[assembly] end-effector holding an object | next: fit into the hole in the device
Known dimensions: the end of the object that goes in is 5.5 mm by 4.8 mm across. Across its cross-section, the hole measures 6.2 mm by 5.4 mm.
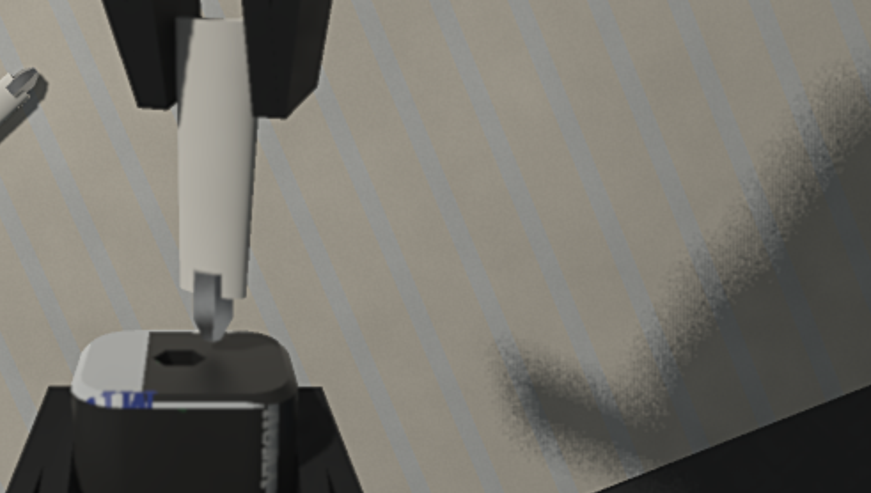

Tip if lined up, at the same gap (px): (179, 346)
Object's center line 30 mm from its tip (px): (217, 91)
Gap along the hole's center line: 1.5 mm
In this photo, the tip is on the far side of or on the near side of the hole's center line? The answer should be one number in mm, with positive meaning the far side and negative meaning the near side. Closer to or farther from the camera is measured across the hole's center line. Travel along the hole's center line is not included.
3.0
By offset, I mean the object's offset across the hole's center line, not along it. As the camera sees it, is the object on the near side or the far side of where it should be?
the far side
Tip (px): (211, 337)
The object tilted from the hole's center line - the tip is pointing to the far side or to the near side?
Far side
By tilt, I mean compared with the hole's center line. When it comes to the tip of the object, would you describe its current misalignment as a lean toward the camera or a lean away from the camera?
Away
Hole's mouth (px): (179, 357)
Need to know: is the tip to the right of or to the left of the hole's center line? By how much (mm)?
Right, 3.9 mm
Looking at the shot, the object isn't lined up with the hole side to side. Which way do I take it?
Left
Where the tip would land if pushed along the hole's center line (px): (211, 349)
